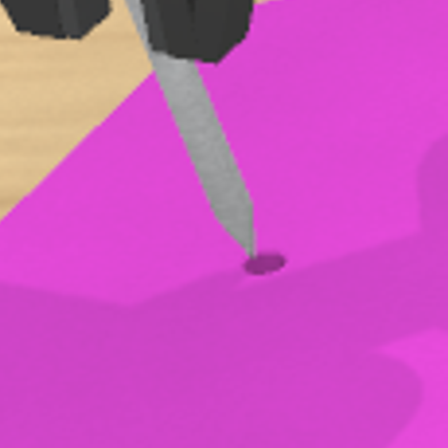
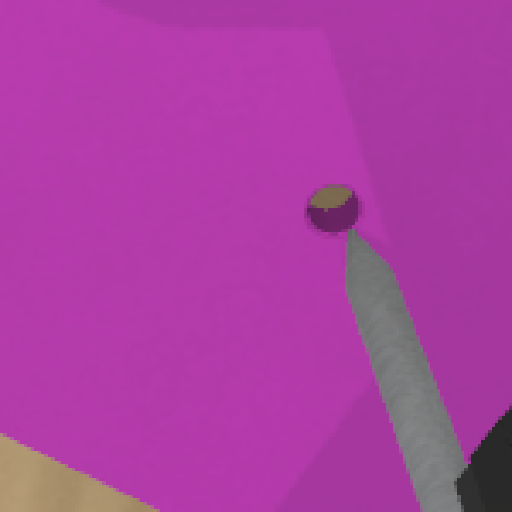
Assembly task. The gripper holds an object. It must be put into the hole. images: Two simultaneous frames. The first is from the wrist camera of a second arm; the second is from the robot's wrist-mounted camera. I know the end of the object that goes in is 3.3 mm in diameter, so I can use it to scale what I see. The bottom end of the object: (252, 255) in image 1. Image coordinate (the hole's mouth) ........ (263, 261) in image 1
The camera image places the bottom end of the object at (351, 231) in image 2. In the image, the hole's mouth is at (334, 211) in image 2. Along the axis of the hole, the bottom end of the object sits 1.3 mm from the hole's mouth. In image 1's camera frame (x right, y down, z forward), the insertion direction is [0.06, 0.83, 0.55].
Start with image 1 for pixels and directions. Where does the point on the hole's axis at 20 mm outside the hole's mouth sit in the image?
(224, 56)
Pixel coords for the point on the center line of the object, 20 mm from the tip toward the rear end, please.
(175, 68)
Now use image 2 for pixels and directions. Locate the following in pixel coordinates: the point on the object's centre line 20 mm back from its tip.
(432, 454)
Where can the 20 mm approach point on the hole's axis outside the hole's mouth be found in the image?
(385, 386)
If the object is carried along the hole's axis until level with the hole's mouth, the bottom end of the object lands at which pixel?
(348, 221)
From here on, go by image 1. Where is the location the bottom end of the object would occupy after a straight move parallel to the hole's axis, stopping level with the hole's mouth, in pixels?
(255, 268)
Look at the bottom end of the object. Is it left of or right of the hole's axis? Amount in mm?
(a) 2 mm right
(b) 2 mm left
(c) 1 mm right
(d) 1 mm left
d
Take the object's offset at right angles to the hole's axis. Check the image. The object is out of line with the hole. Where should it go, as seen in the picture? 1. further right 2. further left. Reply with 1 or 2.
1
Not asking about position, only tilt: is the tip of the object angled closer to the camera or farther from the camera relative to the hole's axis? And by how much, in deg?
farther, 4°
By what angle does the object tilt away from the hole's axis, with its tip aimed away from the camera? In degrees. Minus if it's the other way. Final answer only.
4
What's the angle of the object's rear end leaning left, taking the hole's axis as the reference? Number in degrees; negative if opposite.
9
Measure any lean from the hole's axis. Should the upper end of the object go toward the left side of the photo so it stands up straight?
No
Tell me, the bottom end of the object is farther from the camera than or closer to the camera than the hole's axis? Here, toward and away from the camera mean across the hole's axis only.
closer
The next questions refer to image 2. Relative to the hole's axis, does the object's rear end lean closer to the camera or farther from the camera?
farther
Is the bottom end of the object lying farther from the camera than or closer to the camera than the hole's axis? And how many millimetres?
farther, 1 mm
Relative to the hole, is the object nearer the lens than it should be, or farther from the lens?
Farther
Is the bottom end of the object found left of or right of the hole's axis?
right
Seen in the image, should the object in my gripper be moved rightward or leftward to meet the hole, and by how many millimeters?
Leftward, 1 mm
